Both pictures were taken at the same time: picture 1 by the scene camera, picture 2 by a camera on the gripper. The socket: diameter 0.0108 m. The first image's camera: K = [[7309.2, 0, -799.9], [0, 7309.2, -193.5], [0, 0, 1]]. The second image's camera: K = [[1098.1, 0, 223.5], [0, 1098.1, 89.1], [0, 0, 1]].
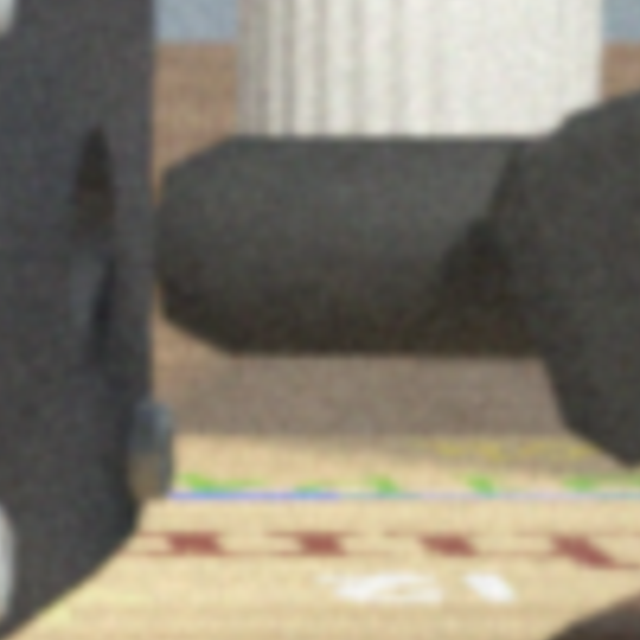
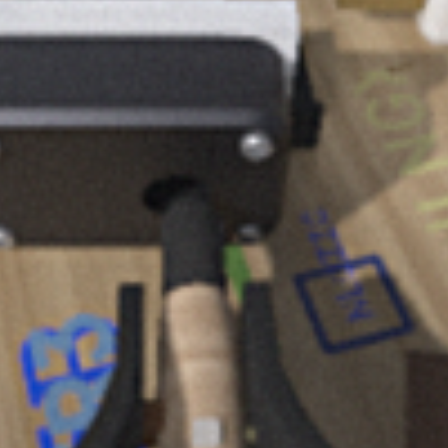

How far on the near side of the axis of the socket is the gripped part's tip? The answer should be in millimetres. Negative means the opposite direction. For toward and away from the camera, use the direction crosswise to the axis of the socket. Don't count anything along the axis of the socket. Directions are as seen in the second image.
0.1
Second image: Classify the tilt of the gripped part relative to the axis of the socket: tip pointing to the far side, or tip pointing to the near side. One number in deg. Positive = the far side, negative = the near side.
0.9
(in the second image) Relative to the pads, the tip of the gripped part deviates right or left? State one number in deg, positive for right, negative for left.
-1.4
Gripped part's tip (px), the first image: (165, 245)
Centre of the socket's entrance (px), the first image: (93, 251)
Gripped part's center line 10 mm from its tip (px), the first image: (401, 247)
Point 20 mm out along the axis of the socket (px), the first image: (570, 264)
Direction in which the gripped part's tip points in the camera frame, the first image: [-0.96, 0.01, 0.27]
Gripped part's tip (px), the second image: (190, 210)
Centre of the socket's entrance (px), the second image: (176, 196)
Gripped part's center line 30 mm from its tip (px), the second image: (201, 391)
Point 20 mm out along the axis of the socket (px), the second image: (177, 311)
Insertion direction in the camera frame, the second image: [-0.04, -0.74, 0.67]
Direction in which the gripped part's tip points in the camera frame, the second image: [-0.07, -0.73, 0.68]
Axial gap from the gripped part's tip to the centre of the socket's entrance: 2.7 mm
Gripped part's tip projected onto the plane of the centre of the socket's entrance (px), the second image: (190, 196)
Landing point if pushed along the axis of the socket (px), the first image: (102, 244)
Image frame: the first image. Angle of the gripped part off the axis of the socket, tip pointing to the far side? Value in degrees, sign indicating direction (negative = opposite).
-1.4
